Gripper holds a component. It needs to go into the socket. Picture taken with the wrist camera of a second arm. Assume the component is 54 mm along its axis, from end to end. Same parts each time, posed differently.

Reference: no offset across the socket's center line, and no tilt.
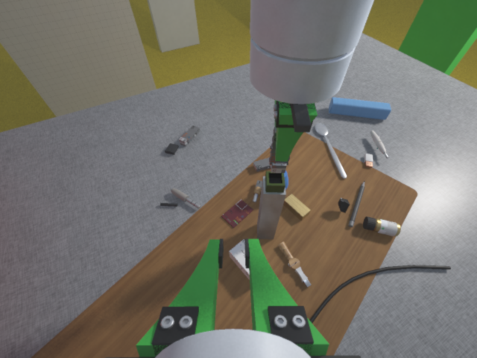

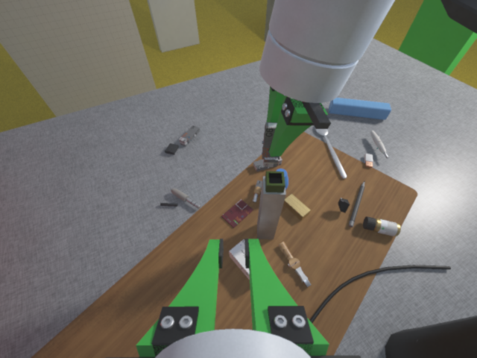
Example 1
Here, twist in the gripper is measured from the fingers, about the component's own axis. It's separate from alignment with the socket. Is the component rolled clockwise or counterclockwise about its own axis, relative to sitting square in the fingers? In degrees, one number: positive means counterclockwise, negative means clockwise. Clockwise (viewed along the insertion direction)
-13

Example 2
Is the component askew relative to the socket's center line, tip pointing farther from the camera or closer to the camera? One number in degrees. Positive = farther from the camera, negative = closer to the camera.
0

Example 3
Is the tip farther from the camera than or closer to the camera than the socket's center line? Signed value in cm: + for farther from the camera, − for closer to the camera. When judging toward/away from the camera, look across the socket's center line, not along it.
1.21
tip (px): (269, 162)
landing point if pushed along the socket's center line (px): (268, 168)

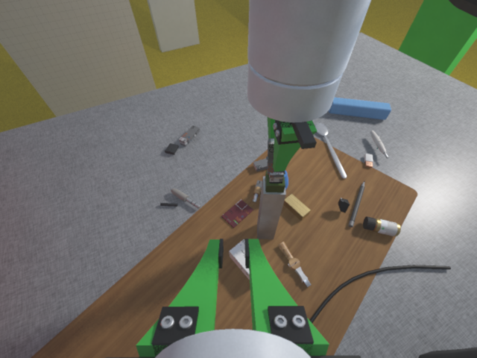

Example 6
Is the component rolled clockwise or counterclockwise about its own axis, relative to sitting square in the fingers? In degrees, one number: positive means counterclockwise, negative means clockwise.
-10

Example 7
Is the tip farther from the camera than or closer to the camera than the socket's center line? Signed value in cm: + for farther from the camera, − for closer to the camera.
0.00
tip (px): (275, 177)
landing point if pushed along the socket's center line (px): (275, 178)

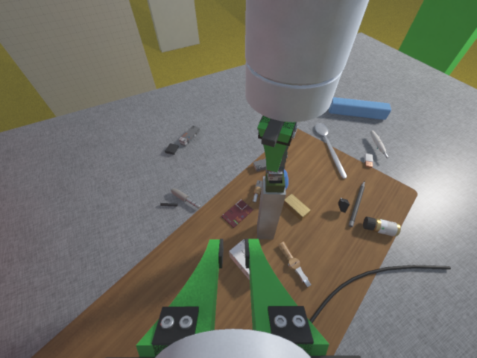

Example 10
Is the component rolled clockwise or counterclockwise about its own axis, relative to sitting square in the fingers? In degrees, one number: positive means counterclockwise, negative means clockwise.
20

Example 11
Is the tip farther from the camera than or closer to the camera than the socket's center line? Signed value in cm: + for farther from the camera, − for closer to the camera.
0.01
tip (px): (274, 175)
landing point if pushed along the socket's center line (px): (273, 177)

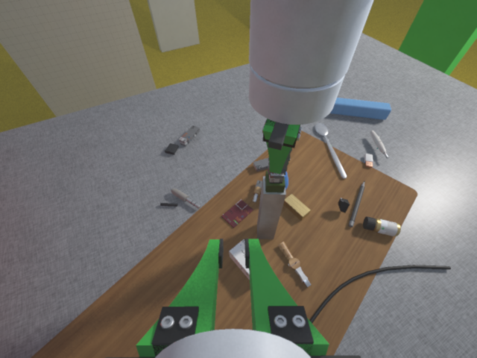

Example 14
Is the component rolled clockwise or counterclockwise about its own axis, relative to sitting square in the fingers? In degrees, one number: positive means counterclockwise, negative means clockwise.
16

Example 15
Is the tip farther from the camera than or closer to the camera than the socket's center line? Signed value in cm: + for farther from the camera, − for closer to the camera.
0.00
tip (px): (275, 177)
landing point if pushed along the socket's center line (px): (275, 178)

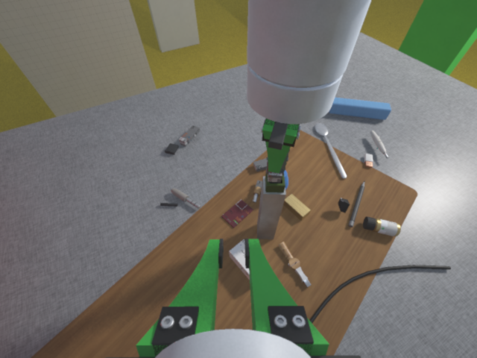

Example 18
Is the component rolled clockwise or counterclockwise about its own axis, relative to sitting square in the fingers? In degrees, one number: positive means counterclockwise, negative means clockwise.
11
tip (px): (273, 176)
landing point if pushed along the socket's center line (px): (273, 177)

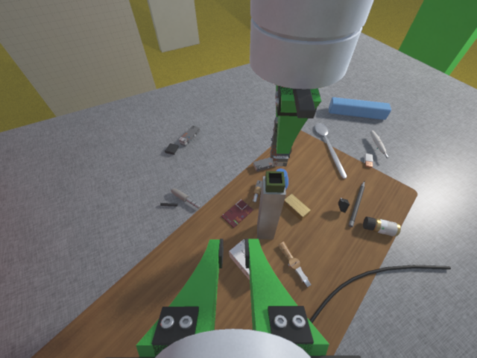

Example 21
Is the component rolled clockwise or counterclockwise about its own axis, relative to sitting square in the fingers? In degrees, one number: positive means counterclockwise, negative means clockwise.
0

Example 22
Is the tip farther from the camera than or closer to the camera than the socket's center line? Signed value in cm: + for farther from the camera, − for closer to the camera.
0.00
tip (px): (278, 161)
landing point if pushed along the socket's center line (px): (275, 178)
